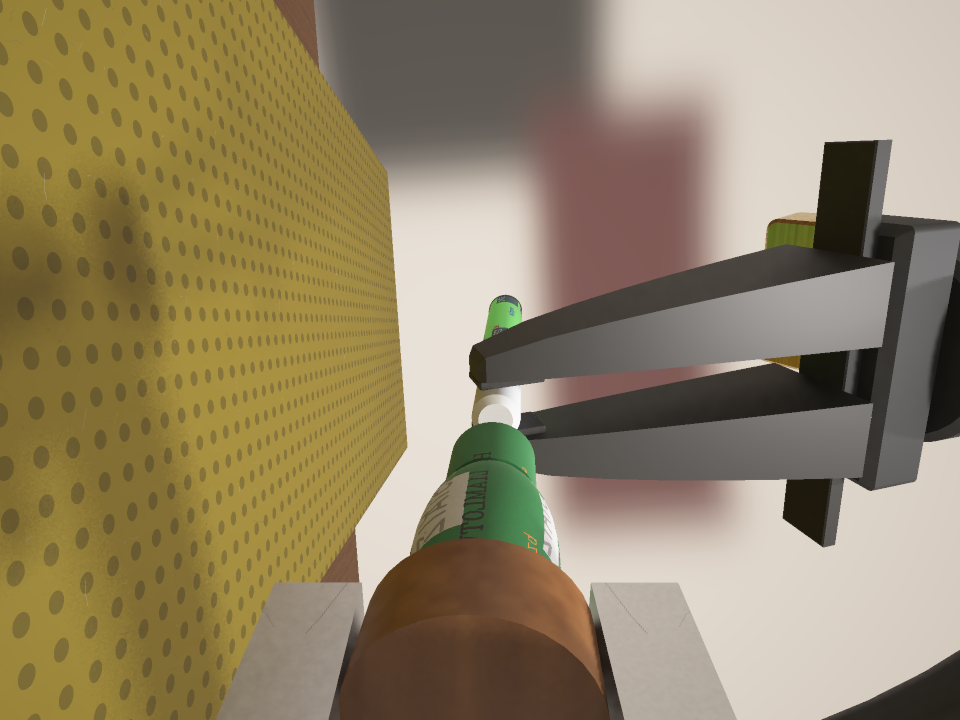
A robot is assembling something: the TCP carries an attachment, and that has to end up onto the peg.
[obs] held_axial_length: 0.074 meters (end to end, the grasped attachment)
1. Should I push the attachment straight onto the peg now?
Yes. It's lined up and straight, so guide it straight on.
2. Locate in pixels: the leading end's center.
(492, 460)
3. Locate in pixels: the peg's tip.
(495, 420)
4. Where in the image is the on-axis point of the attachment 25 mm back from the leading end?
(488, 517)
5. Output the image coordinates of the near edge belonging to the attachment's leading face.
(496, 421)
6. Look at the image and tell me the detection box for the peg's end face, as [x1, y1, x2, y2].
[478, 404, 512, 436]
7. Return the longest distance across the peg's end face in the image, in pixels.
35
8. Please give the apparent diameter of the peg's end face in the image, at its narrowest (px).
32
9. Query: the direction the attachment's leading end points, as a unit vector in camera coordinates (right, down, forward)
[0.06, -0.30, 0.95]
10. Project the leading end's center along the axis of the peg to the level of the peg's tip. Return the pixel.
(496, 418)
